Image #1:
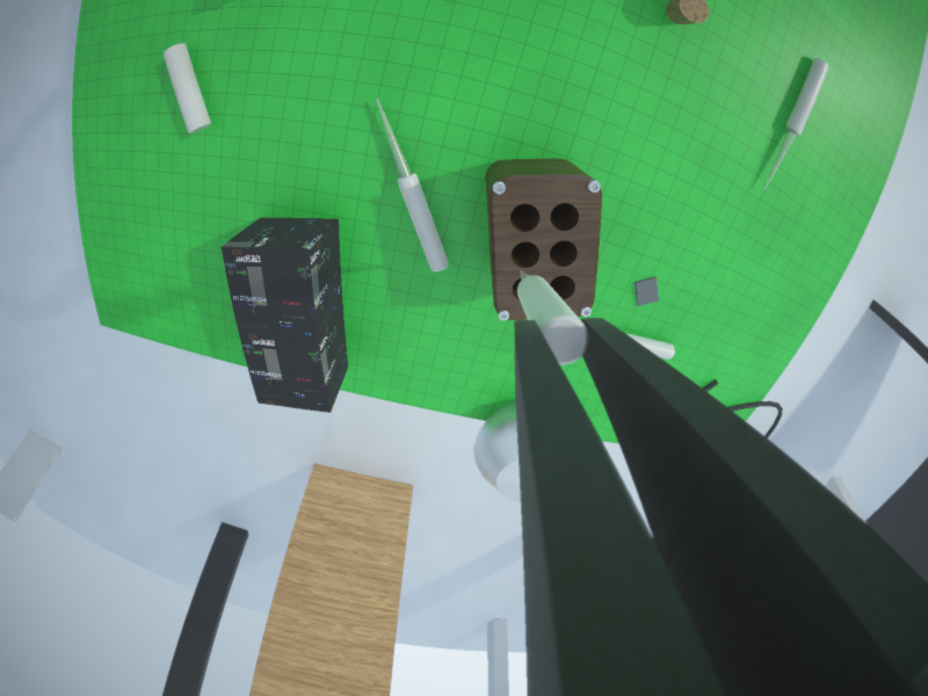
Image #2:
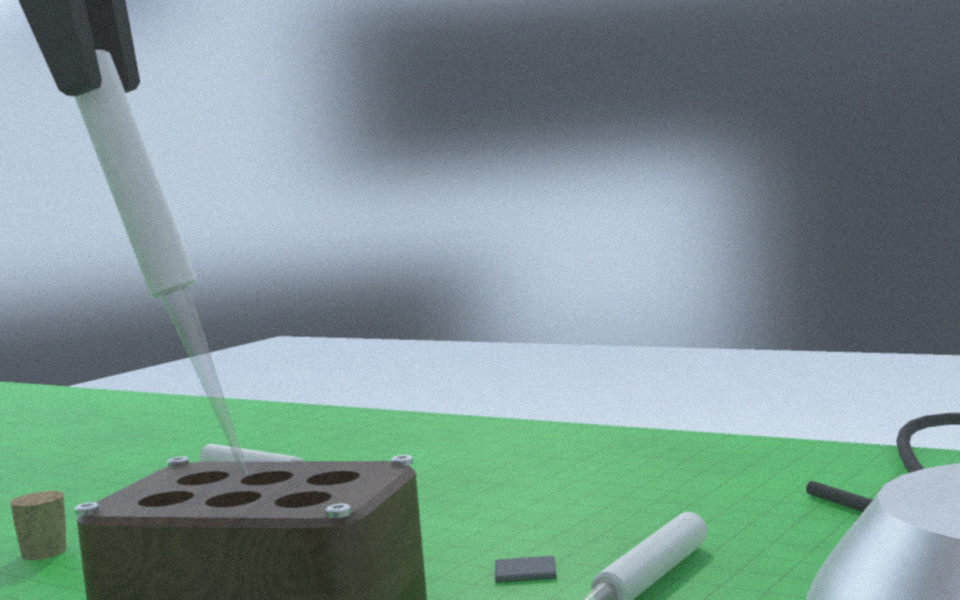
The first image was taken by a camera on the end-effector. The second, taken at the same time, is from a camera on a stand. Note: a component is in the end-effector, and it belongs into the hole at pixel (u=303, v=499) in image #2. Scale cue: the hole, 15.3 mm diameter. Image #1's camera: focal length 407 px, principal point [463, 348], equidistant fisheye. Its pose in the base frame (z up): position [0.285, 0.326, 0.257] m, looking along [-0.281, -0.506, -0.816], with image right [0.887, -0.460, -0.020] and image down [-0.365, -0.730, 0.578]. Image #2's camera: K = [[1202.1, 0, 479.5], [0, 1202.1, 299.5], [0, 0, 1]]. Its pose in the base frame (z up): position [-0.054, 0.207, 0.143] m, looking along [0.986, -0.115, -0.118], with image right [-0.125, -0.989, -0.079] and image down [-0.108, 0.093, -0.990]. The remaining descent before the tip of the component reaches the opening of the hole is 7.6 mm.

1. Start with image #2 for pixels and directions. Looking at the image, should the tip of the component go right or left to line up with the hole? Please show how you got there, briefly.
Tip at [245, 475], hole at [303, 499]
Gap along the axis ≈ 7.6 mm
Pushed straight in, it lands at [248, 502]
Its miss has a component of 54.3 px left
Scale that way ≈ 3.79 px/mm
Offset = 54.3 / 3.79 = 14.3 mm
So: Right
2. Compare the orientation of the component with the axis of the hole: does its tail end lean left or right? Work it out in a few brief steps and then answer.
Tip at [245, 475]
50 mm back along its center line: [178, 300]
If it were straight, that would be at [226, 290]
The difference has a component of 49.4 px left
At about 3.87 px/mm, that's 49.4 / 3.87 = 12.8 mm
Its tail end leans asin(12.8 / 50) = 15° that way, so its tip points right
So: Left
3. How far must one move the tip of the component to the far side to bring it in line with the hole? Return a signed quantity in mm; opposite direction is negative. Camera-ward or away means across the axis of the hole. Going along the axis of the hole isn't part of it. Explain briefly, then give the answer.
Image #2: tip at [245, 475], hole at [303, 499]
Image #1: tip at [521, 271], hole at [525, 289]
Let g be the gap along the axis, d the offset away from image #2's camera, and s the offset to the right in image #2
s ≈ -14.3 mm
In image #2 it looks 8.2 mm out along the axis: 0.96 g + 0.26 d + 0.01 s = 8.2
In image #1 it looks -0.1 mm across the axis (right is positive): 0.97 d + 0.26 s = -0.1
Solving: g = 7.7 mm, d = 3.7 mm
So: -3.7
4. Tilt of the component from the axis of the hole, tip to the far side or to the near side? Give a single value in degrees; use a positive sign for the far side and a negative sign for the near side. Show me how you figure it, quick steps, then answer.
If it were straight, the component would be seen about 76° from end-on
It's seen about 84° from end-on
Its tail end leans 84 - 76 = 8° to the far side, so its tip points to the near side
So: -8
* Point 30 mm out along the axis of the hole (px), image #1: [532, 317]
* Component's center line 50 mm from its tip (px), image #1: [532, 289]
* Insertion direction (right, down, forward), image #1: [0.02, -0.58, 0.82]
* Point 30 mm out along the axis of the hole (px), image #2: [292, 389]
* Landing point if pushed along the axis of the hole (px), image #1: [519, 265]
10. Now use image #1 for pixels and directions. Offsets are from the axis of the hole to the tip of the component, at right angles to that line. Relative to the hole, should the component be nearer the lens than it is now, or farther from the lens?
Farther
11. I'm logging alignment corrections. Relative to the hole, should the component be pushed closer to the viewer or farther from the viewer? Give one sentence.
It should be pushed farther from the viewer.
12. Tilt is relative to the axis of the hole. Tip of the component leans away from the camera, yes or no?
Yes
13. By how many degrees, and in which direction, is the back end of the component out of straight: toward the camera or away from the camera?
16°, toward the camera
